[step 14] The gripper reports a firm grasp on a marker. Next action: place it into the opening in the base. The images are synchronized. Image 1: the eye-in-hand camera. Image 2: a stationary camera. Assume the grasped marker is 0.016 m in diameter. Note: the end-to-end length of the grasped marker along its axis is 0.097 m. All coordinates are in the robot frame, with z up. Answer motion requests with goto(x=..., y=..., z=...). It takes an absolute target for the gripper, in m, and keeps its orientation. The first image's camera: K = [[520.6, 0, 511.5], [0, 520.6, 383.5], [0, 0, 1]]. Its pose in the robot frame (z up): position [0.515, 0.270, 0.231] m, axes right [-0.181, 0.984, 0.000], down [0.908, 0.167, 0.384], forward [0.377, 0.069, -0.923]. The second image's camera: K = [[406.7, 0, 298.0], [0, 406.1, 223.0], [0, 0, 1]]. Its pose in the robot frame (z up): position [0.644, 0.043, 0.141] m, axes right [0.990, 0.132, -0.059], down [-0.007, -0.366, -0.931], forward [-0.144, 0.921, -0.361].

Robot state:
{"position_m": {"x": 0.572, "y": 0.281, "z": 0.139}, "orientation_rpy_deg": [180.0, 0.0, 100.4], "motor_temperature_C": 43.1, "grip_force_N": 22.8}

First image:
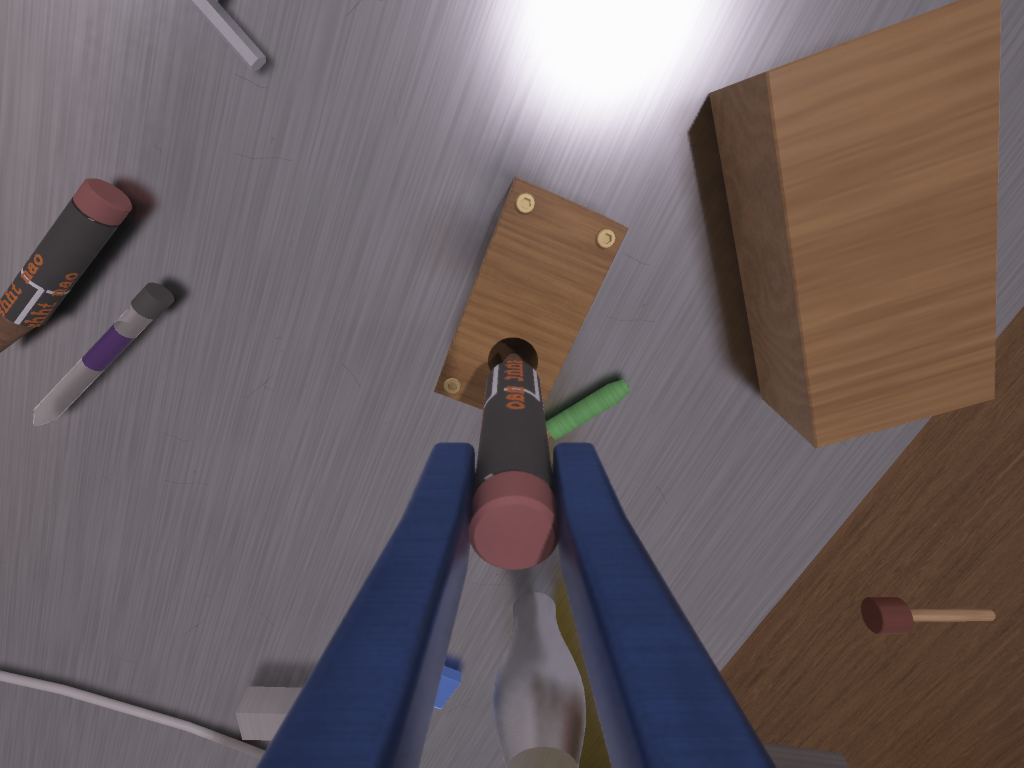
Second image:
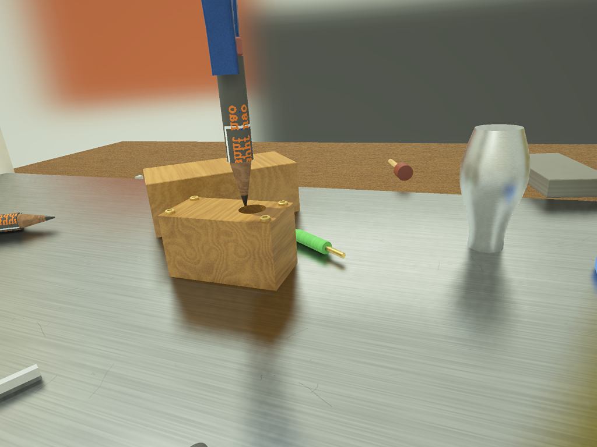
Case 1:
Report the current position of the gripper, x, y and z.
{"x": 0.572, "y": 0.281, "z": 0.139}
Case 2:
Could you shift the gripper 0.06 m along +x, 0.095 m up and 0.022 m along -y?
goto(x=0.632, y=0.259, z=0.234)
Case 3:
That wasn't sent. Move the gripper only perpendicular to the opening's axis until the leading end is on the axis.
goto(x=0.576, y=0.282, z=0.139)
